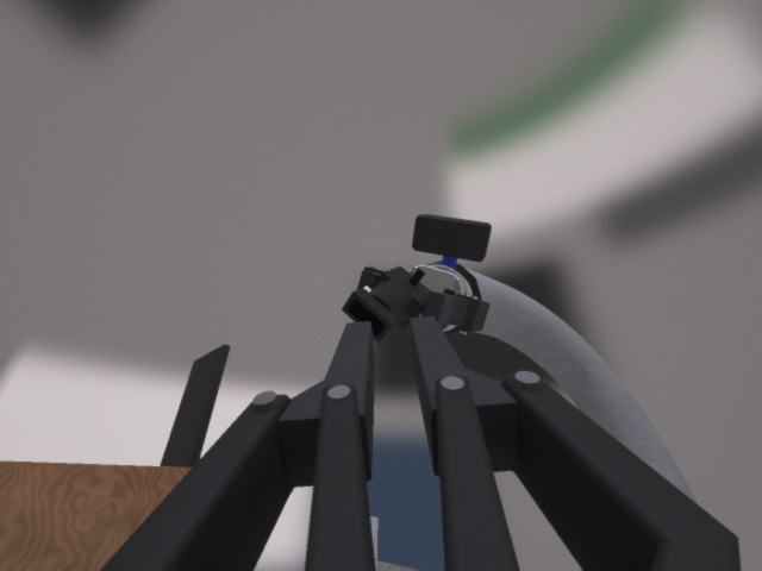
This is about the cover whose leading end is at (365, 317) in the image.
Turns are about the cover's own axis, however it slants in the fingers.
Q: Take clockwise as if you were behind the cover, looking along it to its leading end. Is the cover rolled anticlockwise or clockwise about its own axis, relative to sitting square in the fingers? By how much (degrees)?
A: Anticlockwise, 23°

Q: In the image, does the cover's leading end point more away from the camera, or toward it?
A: Toward

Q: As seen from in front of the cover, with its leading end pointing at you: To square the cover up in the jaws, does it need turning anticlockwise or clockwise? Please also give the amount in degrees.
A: Anticlockwise, 23°

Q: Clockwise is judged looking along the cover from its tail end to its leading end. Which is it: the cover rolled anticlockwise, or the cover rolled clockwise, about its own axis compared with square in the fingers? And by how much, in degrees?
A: Anticlockwise, 23°
